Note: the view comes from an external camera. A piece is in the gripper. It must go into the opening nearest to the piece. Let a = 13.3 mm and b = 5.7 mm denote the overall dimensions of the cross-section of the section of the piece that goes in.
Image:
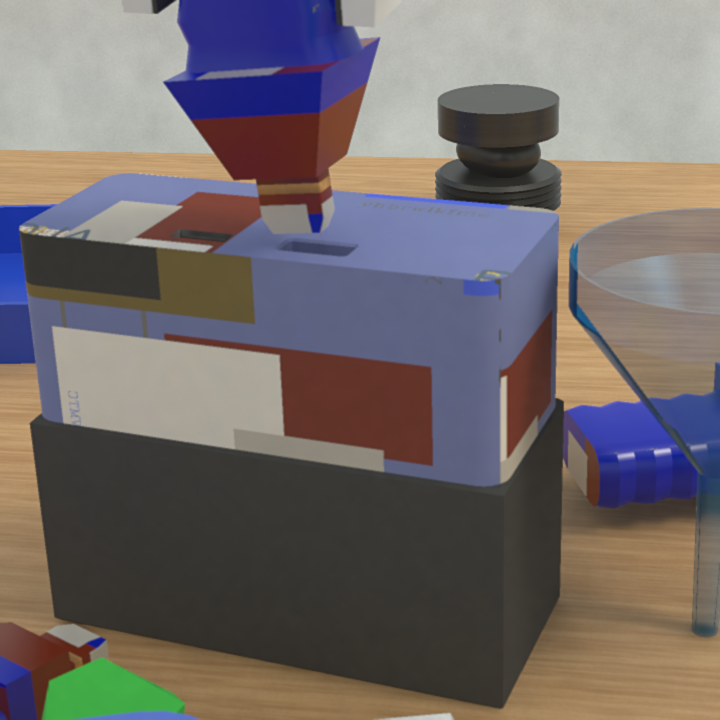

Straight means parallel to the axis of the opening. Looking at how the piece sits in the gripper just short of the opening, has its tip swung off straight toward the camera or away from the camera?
Its tip has swung 3° toward the camera.

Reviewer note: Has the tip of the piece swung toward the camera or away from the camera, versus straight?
The tip has swung 3° toward the camera.

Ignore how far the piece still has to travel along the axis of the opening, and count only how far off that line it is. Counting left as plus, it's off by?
3.0 mm

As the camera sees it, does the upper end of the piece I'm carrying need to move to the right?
Yes
